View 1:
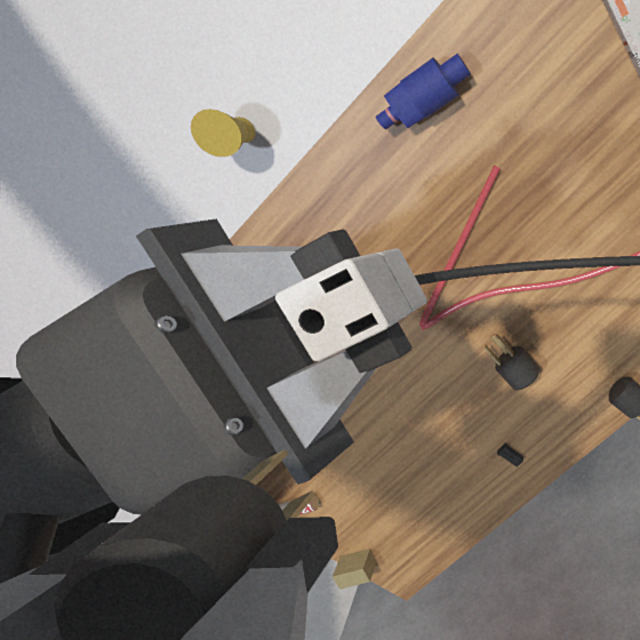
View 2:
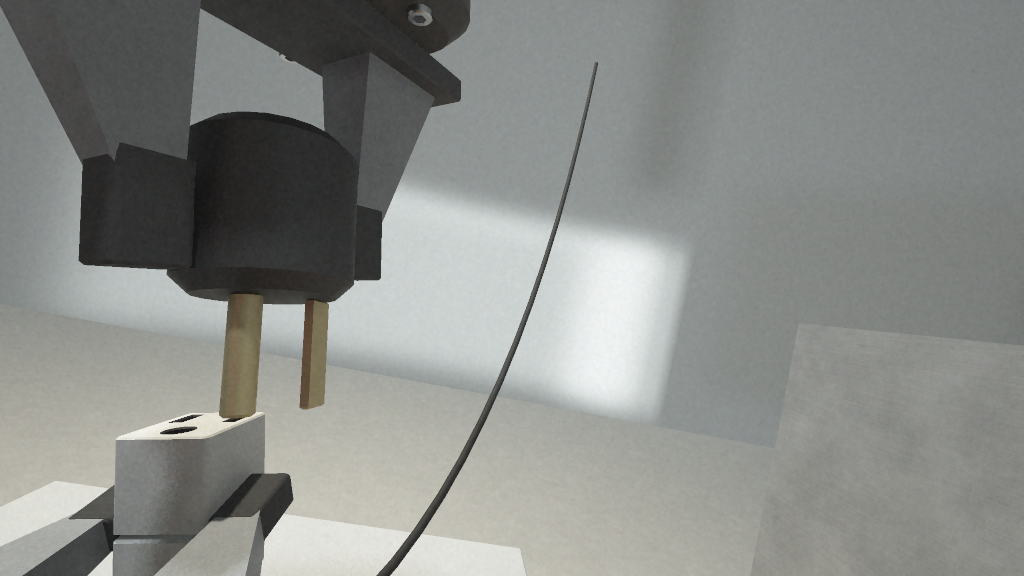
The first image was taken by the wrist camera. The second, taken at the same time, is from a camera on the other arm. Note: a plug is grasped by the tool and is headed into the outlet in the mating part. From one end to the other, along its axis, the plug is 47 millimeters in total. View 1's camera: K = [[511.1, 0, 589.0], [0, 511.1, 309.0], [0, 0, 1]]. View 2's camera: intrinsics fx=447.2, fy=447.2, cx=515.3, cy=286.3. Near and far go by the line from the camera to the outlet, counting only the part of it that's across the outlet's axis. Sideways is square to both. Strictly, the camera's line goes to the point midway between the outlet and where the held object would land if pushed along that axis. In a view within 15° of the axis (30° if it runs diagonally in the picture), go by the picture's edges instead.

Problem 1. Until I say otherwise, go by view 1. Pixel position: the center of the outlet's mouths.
x=331, y=311

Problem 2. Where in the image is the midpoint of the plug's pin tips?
x=271, y=486

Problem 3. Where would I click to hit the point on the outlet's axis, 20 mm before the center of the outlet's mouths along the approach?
x=289, y=329

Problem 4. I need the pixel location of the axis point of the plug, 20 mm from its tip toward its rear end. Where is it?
x=226, y=531

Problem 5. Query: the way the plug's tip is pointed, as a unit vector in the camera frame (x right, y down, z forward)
[-0.12, -0.15, 0.98]

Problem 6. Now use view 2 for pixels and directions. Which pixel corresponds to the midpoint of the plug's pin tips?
x=259, y=411

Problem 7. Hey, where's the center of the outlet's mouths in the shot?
x=198, y=423

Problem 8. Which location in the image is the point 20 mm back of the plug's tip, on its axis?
x=267, y=291

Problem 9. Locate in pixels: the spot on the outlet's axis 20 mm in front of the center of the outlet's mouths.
x=199, y=338

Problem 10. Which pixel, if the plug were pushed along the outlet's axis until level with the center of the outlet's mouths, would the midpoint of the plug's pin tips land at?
x=258, y=471

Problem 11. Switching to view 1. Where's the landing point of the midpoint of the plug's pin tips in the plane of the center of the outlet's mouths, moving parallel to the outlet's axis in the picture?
x=291, y=467

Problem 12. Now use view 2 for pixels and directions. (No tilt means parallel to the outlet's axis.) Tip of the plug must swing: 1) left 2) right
2

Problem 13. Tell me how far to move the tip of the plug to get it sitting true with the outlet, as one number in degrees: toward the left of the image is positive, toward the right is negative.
-3°

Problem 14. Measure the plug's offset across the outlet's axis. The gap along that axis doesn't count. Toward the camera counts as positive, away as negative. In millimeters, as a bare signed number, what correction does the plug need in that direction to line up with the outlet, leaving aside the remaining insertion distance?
-44.9

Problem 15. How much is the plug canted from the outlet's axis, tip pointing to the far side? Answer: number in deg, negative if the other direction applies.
-5

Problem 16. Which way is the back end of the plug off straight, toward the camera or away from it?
Away from the camera, by 5°.

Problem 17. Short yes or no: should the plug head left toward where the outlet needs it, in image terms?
Yes

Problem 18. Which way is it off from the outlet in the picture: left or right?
Right

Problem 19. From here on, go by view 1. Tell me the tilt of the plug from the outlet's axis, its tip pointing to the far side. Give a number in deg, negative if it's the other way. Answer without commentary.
6

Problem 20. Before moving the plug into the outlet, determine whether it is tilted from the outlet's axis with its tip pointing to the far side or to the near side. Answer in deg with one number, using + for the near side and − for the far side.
-6
